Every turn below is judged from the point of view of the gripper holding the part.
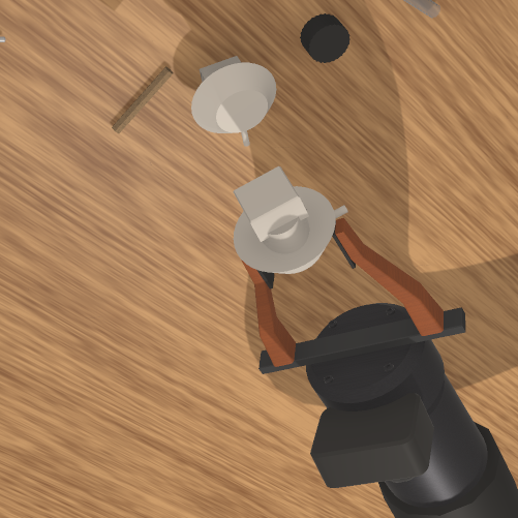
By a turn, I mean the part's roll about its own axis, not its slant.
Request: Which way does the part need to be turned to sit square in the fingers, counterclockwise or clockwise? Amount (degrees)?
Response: 24.8 degrees counterclockwise

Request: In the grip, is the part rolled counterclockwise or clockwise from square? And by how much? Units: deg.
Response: 24.8 degrees clockwise
